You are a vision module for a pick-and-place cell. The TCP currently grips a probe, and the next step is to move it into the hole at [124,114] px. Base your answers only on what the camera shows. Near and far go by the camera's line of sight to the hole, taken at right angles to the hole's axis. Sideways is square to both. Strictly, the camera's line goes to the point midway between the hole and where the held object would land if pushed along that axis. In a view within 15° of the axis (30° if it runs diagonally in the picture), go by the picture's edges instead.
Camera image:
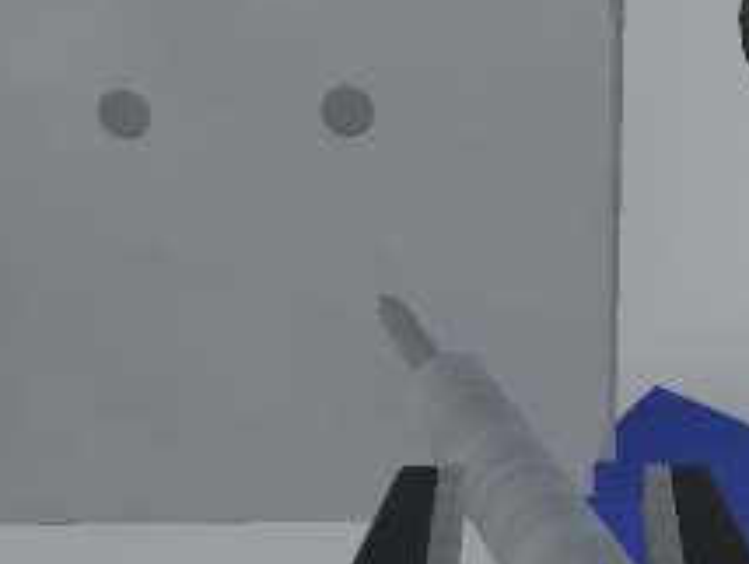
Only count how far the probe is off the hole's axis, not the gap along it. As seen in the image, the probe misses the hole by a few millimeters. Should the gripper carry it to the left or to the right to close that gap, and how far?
To the left, 34.1 mm

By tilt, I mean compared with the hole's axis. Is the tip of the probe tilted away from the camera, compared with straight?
Yes

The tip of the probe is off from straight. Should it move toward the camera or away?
toward

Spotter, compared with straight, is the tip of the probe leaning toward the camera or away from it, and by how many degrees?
Away from the camera, 15°

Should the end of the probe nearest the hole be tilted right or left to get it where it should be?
right

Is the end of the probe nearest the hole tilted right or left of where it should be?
left
